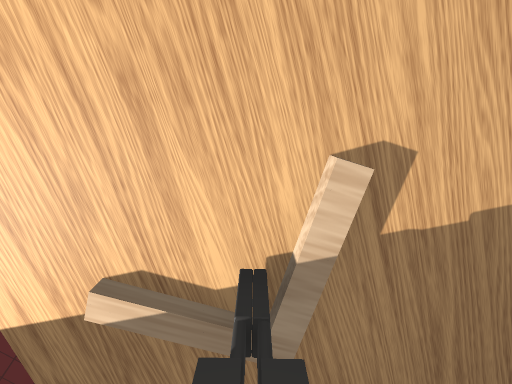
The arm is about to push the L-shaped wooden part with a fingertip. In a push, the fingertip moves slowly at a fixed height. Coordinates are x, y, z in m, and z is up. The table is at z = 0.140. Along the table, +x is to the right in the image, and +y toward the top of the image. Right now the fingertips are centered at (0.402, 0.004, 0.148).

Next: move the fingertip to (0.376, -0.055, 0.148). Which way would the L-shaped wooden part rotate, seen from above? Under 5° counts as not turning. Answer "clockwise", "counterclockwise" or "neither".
neither
